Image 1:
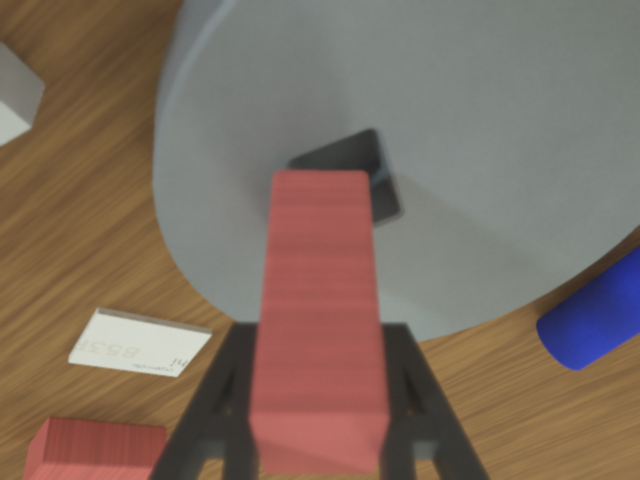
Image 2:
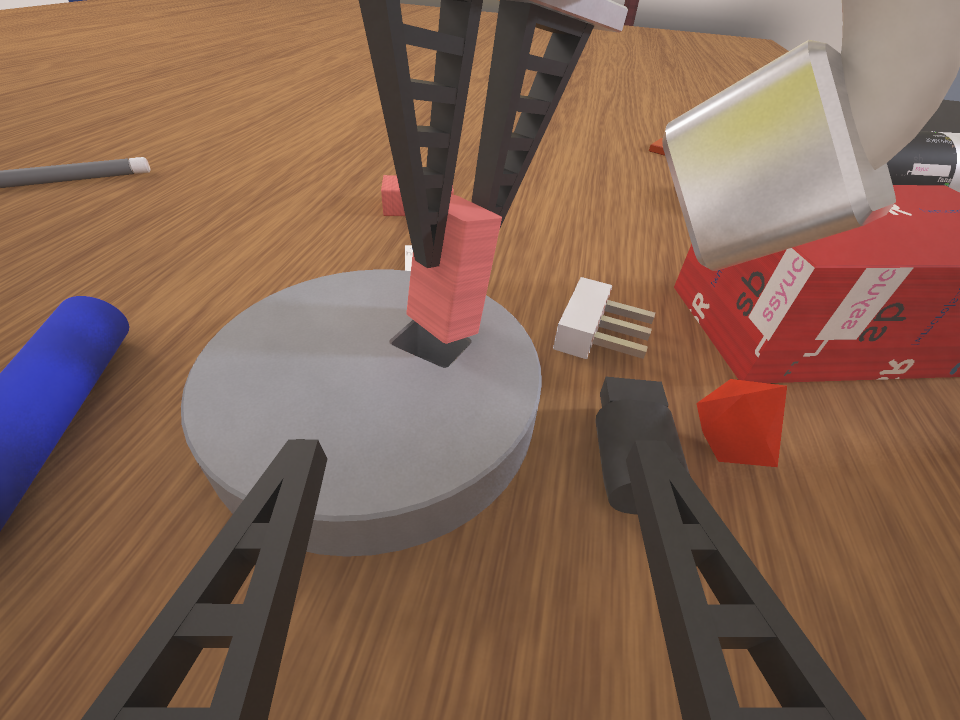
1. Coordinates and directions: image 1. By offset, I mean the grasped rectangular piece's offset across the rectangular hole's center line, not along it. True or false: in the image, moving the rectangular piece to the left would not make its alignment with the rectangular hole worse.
False
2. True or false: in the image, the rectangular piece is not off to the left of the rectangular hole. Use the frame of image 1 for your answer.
False
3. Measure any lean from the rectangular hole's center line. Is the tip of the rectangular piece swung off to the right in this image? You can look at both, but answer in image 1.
Yes.
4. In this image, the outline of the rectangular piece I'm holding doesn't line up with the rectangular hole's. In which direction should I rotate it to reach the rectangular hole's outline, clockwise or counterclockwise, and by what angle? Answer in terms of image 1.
Counterclockwise, 18°.
